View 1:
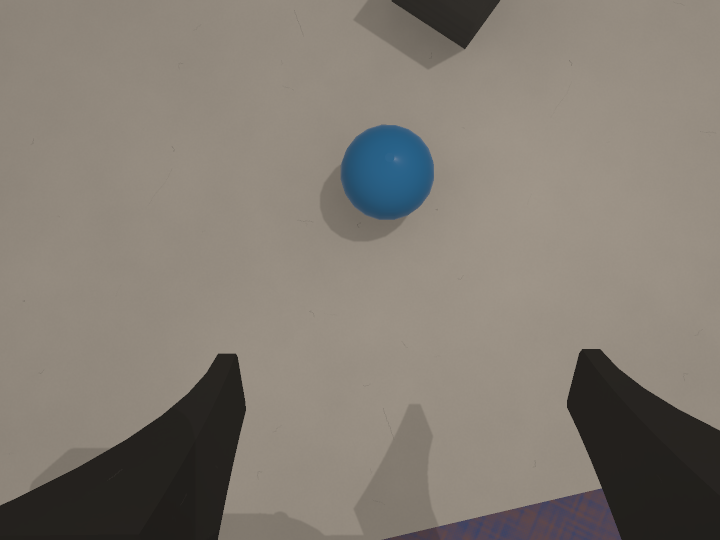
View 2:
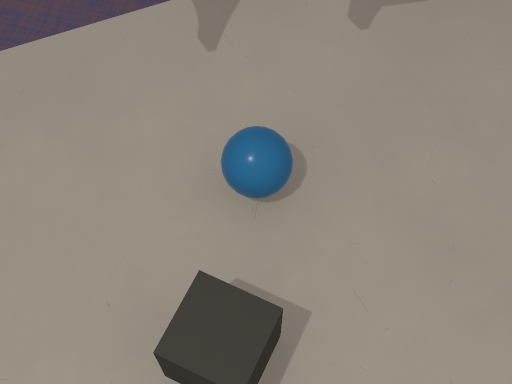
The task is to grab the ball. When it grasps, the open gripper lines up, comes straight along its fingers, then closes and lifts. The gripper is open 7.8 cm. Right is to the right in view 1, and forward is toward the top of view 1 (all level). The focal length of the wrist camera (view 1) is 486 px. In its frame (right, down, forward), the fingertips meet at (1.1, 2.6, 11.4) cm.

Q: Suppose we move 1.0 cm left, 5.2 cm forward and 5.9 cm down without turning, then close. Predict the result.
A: It slips out as the fingers close.

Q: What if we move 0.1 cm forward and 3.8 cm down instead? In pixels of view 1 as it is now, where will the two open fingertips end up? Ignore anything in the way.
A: (271, 364) and (520, 361)

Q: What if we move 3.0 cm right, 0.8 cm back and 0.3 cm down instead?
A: (369, 411) and (694, 408)

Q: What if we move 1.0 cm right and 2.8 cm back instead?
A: (281, 504) and (622, 501)

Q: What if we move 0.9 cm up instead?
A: (231, 385) and (590, 381)
